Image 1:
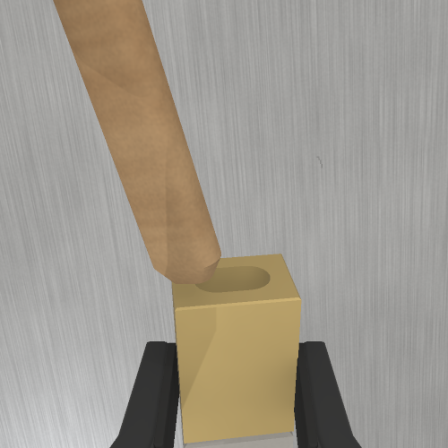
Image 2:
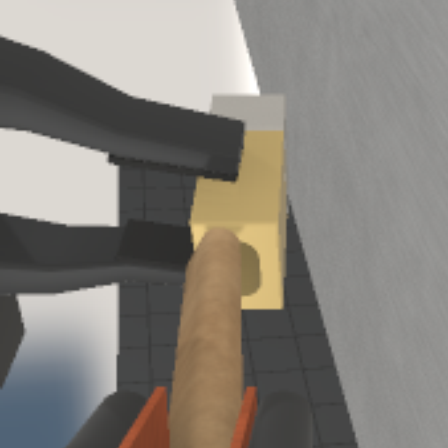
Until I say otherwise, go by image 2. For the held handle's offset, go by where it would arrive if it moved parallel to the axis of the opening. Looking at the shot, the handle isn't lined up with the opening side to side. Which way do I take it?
Right
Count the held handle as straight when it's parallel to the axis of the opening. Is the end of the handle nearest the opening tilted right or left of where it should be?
left
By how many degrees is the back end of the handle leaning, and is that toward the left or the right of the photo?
2°, toward the right.
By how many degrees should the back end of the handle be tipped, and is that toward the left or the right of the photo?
2°, toward the left.
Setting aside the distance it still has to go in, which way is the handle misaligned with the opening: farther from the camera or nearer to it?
Nearer
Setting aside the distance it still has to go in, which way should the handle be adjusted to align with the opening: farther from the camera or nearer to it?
Farther
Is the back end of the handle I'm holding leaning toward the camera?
Yes.
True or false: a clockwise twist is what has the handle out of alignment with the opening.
True
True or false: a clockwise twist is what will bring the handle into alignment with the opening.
False
